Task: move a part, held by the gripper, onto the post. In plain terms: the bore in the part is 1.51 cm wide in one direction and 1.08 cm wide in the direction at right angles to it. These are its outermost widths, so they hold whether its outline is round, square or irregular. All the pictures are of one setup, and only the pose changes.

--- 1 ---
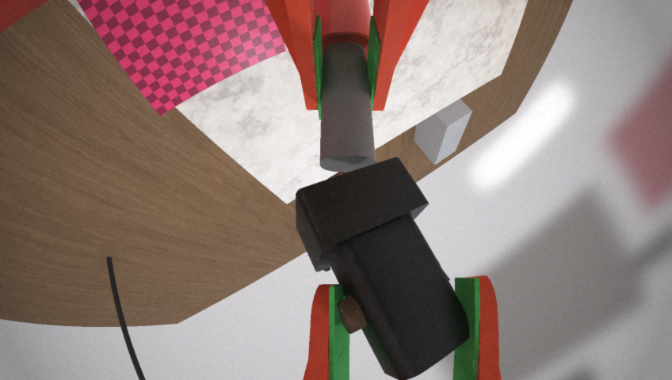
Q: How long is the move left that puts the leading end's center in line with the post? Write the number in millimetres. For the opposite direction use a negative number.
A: -0.9

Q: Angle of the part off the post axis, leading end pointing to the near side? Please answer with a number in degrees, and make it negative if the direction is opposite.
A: -7

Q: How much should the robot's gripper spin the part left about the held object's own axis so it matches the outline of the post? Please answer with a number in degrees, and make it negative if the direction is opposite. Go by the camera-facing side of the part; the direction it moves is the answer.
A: +15

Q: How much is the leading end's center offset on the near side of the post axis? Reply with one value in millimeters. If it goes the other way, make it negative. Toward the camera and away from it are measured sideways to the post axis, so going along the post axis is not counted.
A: +3.0

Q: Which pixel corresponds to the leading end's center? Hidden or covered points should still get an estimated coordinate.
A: (344, 194)

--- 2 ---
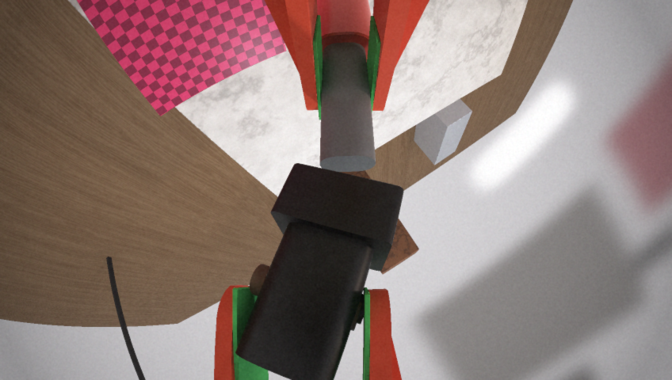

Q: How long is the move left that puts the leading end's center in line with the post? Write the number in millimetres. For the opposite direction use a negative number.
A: -0.1

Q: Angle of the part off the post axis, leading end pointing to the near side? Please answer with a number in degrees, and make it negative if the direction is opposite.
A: -14

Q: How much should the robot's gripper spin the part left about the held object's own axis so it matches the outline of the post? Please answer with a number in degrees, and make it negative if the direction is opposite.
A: 0

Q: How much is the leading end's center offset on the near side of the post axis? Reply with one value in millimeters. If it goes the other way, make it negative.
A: +1.6

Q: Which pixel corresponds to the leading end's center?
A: (347, 197)

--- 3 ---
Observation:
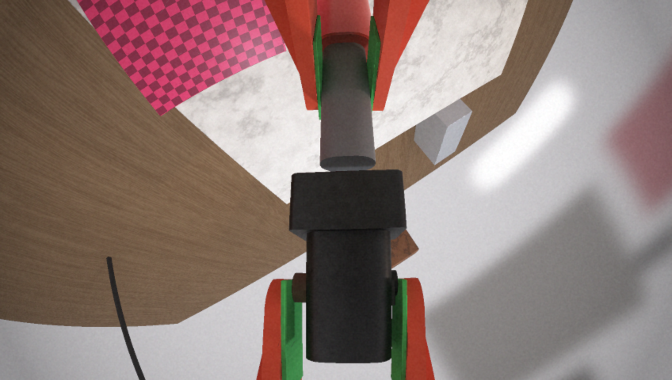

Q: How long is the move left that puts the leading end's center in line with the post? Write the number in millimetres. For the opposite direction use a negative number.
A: 0.0

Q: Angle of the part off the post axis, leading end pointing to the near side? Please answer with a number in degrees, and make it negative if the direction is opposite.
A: 0

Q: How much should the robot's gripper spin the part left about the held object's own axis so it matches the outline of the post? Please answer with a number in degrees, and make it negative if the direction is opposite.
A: 0

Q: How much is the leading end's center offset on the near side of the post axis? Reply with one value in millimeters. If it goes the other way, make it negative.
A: 0.0

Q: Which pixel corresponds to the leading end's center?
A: (348, 185)

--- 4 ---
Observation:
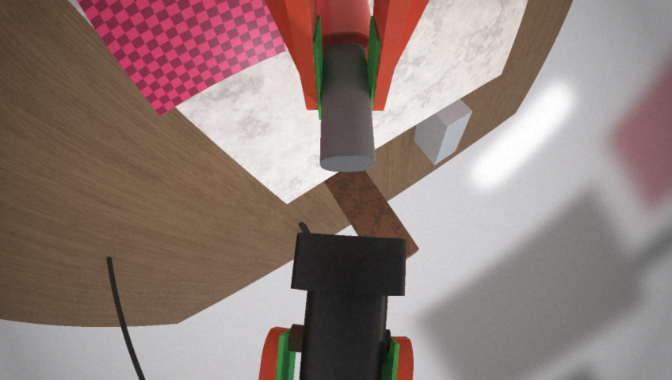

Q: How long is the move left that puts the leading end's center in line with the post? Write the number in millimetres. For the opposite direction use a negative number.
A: +0.5

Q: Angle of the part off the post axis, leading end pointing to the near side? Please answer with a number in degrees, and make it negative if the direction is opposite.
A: -5

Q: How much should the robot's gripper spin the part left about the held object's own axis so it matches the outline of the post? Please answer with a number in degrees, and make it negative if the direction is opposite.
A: +2

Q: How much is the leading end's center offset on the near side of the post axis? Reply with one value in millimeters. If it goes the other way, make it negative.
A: -4.5

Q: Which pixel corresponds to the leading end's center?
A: (351, 244)

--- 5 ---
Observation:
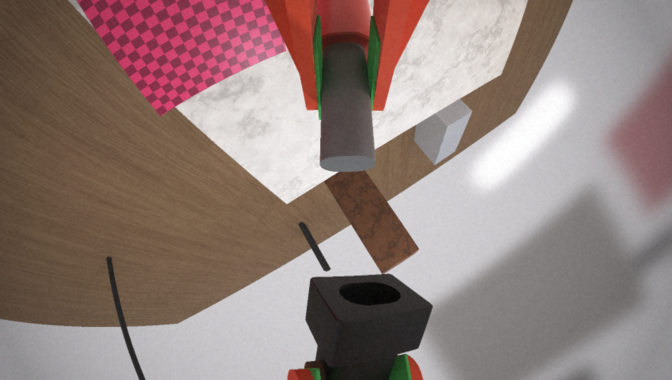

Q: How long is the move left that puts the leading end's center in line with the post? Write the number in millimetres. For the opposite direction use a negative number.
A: +4.9

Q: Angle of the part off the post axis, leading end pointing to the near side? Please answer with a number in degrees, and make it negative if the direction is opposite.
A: +23

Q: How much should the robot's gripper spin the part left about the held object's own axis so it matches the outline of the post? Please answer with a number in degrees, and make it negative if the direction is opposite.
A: +28

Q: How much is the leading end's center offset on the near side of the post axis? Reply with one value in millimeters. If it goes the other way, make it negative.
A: -1.5

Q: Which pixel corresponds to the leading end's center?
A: (370, 292)

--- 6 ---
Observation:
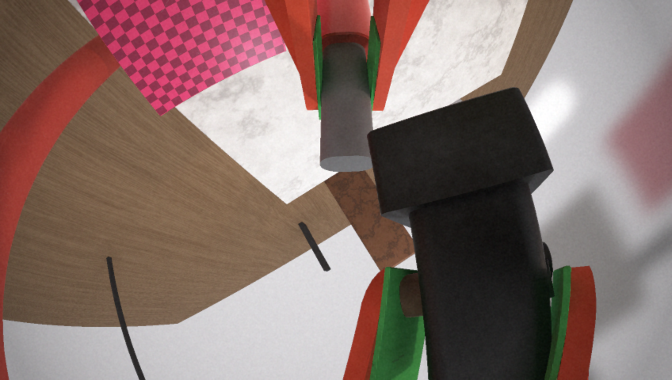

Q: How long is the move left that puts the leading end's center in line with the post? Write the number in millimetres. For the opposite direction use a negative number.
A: +21.4

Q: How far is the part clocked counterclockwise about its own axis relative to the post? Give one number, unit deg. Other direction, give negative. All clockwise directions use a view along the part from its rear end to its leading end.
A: +24

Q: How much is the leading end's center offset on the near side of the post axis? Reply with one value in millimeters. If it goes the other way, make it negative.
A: +20.1

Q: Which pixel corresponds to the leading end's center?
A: (449, 135)

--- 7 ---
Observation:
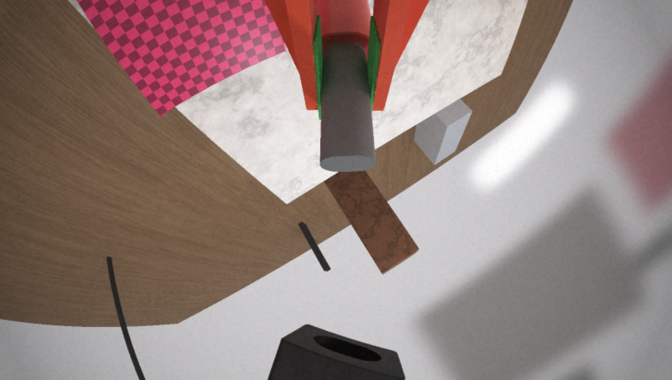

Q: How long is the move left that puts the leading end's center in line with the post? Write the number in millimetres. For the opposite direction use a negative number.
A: -0.4

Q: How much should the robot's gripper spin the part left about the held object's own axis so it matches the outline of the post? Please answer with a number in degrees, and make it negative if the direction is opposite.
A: -3

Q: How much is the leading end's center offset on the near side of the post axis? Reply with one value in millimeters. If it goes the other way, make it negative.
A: +4.6

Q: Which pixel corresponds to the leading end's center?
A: (347, 348)
